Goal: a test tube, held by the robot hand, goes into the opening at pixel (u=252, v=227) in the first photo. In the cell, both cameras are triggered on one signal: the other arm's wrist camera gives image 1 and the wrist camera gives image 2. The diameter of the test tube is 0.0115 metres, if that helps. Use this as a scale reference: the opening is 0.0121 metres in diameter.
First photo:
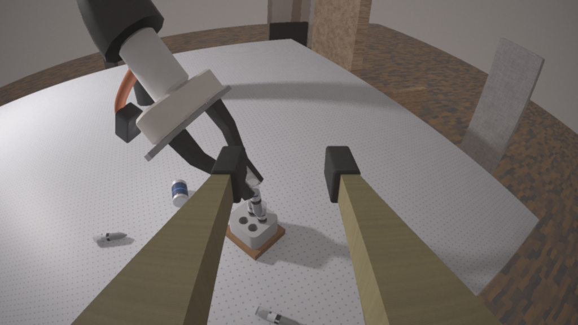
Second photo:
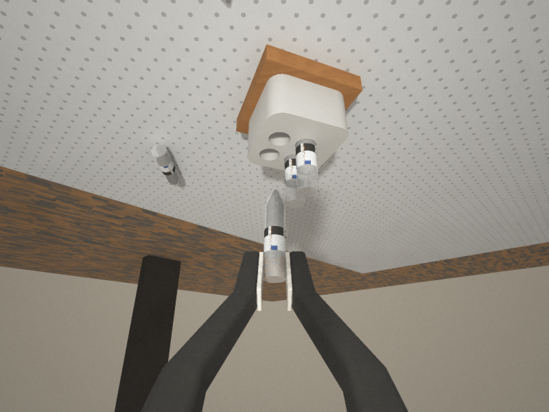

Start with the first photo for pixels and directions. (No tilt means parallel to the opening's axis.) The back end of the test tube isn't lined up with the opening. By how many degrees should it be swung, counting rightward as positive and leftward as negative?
+6°
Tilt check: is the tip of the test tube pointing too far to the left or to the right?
right
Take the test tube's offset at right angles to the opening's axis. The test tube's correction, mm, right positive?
-8.5 mm
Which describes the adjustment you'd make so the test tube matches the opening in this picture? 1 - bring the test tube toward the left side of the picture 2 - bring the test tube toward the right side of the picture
1
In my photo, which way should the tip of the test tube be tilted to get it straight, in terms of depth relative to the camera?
Away from the camera
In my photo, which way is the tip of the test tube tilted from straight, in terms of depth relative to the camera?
Toward the camera
